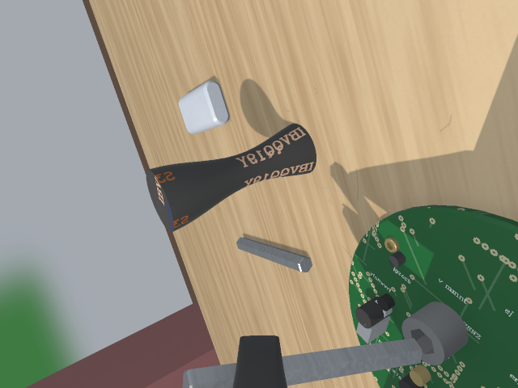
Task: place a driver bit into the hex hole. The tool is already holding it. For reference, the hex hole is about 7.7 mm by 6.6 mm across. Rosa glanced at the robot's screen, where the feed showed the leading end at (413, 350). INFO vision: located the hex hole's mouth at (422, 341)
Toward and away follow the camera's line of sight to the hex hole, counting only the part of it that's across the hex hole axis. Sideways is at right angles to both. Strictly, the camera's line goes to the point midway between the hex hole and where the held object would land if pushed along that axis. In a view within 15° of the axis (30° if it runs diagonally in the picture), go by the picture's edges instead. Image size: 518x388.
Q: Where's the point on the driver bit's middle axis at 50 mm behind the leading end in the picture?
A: (231, 379)
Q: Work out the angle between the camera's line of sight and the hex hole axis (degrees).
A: 56°
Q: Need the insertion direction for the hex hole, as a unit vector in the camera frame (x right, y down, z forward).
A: [0.84, -0.34, 0.42]
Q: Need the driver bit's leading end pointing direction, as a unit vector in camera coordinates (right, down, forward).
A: [0.92, 0.03, 0.40]
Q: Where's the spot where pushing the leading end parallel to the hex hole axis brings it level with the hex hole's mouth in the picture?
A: (419, 346)
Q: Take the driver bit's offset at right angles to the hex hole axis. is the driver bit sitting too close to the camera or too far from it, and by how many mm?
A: too far from the camera, 2.5 mm
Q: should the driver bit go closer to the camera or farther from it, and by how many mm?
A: closer to the camera, 2.5 mm
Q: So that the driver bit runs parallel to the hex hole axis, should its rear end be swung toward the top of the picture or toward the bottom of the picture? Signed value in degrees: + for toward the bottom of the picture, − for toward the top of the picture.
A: 19
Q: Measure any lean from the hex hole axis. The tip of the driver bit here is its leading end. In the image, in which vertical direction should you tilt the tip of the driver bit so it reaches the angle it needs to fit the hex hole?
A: Up
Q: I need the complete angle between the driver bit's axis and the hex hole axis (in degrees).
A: 22°
